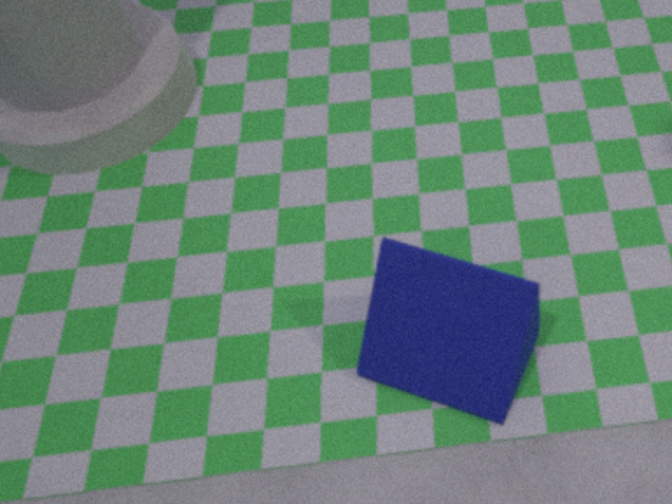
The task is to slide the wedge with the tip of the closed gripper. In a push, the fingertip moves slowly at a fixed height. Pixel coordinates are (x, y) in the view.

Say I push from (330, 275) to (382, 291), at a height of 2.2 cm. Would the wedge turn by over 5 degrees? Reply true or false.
false

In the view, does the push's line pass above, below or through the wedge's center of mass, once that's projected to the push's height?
Through it

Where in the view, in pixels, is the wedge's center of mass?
(451, 326)

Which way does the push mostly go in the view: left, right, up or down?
right
